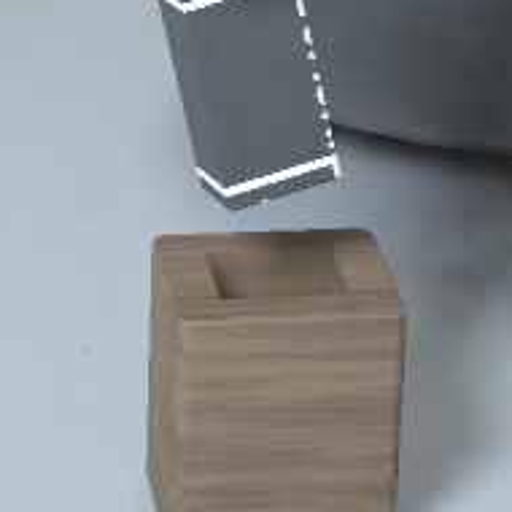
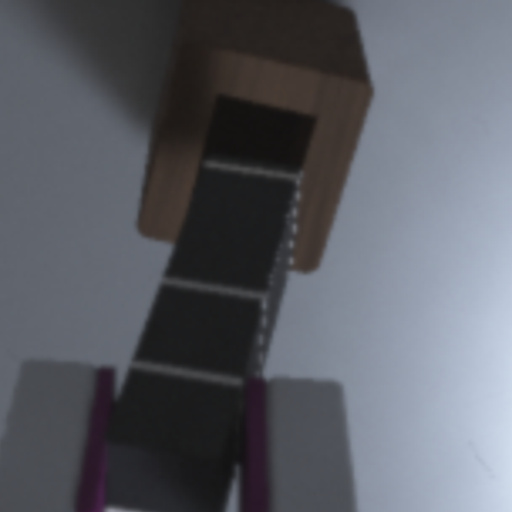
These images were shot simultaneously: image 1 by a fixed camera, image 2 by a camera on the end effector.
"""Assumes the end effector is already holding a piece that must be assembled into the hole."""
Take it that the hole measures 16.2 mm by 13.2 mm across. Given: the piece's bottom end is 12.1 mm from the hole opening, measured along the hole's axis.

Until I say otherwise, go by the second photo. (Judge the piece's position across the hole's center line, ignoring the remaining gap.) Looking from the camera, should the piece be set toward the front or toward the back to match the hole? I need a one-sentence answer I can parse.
It should be set toward the front.
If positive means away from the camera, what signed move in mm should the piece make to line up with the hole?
-1.2 mm
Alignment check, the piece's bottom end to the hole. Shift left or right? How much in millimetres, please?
right, 0.1 mm
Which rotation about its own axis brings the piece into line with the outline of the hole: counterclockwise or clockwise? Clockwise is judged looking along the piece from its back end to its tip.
clockwise
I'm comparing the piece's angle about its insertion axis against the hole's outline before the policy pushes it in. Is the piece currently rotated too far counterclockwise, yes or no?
Yes.
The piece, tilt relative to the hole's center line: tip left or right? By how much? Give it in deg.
right, 10°
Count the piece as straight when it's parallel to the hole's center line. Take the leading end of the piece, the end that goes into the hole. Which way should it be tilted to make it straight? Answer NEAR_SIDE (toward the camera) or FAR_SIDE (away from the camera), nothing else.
FAR_SIDE
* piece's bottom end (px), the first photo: (271, 184)
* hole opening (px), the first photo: (277, 273)
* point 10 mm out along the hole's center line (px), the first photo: (280, 199)
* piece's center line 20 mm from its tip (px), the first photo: (236, 30)
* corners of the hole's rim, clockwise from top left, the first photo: (204, 252), (332, 248), (351, 294), (220, 299)
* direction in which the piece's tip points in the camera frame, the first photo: [0.21, 0.94, 0.26]
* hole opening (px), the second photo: (251, 162)
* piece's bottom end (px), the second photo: (251, 207)
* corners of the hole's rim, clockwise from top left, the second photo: (217, 92), (318, 116), (284, 228), (188, 206)
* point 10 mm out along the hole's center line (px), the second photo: (252, 191)
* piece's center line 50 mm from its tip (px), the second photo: (162, 489)
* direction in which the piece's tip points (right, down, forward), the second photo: [0.22, -0.63, 0.75]
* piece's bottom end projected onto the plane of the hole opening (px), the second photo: (251, 170)
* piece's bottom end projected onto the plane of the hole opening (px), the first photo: (267, 274)
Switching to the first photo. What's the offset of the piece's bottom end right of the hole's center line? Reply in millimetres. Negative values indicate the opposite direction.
-1.2
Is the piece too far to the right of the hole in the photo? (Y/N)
N
